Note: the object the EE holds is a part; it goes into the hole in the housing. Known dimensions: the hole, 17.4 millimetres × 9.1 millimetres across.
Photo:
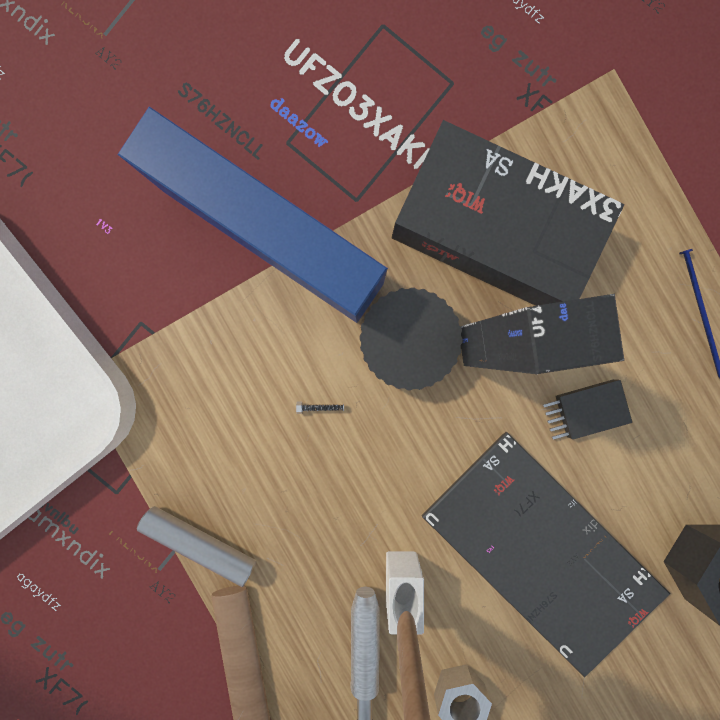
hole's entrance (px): (406,606)
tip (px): (406,631)
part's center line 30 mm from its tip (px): (415,710)
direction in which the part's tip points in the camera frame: [0.03, -0.04, 1.00]
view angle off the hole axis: 34°
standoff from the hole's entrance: 8 mm
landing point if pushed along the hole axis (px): (404,615)
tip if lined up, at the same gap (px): (409,622)
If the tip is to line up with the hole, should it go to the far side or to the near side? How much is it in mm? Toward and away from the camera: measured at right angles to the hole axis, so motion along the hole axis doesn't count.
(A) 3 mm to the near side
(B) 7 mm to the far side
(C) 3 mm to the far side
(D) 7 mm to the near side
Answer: A
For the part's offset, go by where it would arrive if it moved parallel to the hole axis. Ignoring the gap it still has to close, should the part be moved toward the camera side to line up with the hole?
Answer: Yes
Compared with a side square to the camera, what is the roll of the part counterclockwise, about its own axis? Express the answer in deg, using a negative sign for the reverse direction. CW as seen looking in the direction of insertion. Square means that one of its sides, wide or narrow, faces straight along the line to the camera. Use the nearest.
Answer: -7
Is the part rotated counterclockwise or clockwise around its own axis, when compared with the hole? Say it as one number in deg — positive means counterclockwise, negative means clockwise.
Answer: 0
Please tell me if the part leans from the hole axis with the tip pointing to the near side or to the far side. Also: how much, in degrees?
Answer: near side, 1°
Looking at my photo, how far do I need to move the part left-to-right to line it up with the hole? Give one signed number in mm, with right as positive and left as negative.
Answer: +1 mm
